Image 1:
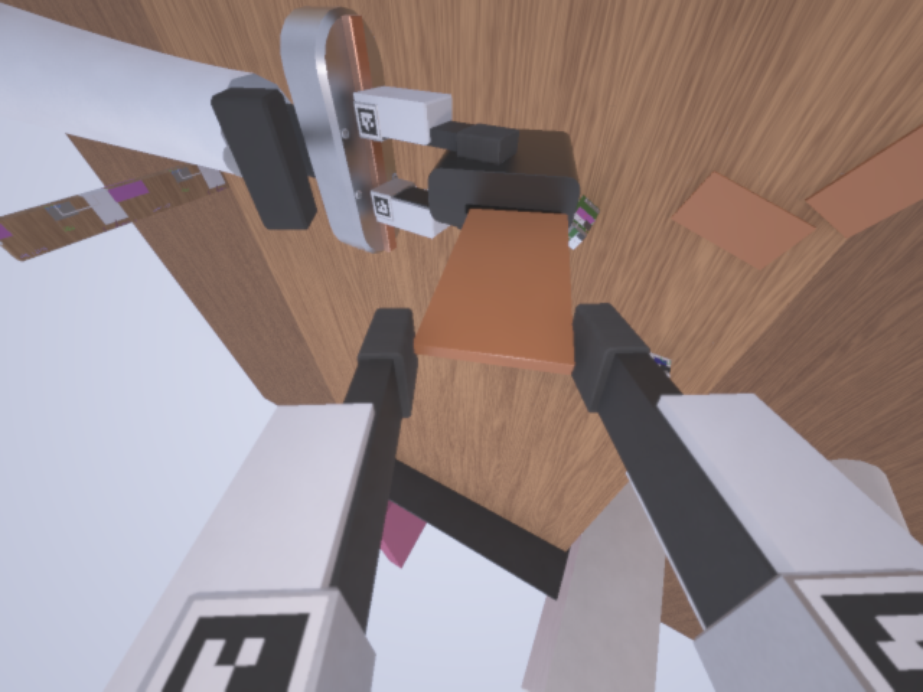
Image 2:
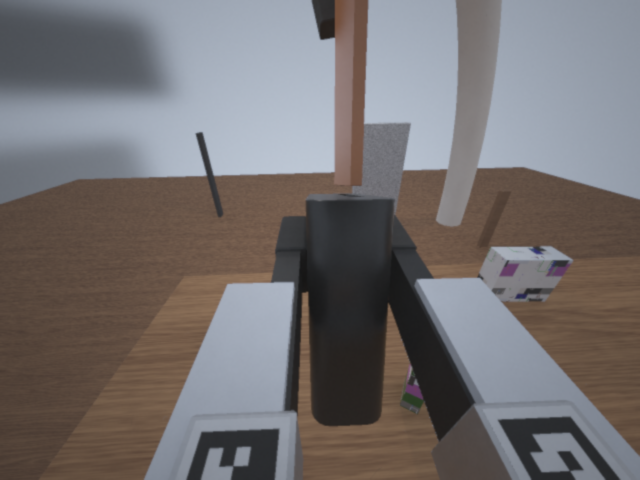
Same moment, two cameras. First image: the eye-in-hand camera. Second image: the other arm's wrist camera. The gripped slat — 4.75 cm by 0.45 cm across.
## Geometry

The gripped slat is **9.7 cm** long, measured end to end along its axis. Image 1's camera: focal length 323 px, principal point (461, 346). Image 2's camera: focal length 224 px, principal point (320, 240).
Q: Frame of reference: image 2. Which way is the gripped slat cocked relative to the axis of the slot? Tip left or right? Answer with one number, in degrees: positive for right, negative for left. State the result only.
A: 0

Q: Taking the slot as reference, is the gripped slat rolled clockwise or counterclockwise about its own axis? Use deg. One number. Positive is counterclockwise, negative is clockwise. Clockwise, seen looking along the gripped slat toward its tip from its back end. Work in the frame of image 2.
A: +2

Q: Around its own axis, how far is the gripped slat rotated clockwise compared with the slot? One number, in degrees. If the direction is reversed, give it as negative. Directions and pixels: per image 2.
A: -2

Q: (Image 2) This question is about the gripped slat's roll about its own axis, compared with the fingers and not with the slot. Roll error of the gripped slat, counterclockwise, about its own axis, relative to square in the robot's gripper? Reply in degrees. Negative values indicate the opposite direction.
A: +1

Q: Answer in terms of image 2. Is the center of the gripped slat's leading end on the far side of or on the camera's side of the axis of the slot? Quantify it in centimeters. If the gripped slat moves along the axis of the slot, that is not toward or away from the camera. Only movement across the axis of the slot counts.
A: far side, 0.27 cm
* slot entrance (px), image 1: (512, 212)
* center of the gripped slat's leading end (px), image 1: (517, 215)
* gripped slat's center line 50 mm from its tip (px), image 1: (506, 271)
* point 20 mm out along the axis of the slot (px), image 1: (509, 231)
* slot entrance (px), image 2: (347, 195)
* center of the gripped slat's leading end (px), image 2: (345, 185)
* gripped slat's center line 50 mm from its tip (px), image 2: (347, 63)
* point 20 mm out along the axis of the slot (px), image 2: (348, 149)
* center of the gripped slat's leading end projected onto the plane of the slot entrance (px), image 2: (345, 194)
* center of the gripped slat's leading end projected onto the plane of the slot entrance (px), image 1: (517, 211)
